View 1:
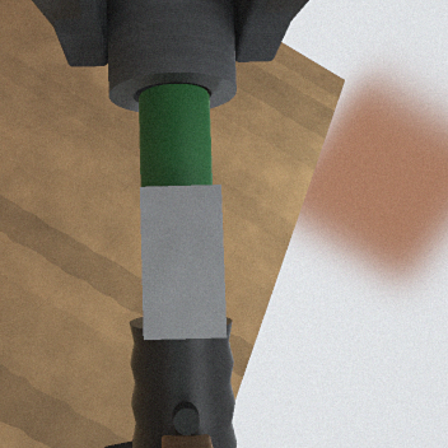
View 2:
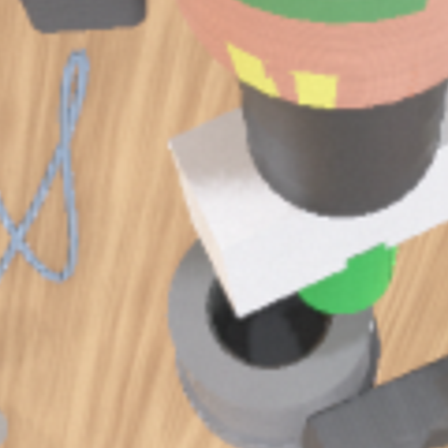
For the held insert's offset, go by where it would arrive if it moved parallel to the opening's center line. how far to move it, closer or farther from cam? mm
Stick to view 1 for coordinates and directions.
farther, 11 mm
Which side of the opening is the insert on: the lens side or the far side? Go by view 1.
the lens side
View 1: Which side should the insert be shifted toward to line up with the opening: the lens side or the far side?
the far side
